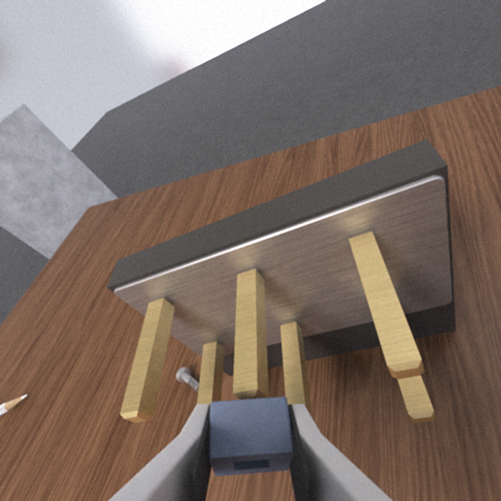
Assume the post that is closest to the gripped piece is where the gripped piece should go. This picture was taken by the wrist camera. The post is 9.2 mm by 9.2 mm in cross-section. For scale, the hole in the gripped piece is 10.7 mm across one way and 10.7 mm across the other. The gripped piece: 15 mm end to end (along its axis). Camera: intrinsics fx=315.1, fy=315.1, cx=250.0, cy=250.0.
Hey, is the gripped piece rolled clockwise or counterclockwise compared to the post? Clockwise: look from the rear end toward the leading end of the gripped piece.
clockwise
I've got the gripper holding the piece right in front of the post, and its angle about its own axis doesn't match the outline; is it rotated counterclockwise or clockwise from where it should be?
It's rotated 27° clockwise from where it should be.
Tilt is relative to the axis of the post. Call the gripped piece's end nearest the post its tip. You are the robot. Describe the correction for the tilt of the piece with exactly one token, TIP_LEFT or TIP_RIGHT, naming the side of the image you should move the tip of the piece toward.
TIP_RIGHT
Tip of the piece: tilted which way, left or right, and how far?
4° to the left
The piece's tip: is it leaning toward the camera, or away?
away
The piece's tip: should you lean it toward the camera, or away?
toward
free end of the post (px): (251, 400)
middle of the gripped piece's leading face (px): (248, 412)
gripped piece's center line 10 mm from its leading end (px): (250, 446)
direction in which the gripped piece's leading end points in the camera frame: [-0.07, -0.70, 0.71]
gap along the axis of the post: 3.6 mm
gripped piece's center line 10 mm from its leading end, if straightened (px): (248, 447)
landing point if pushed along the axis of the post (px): (248, 400)
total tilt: 4°
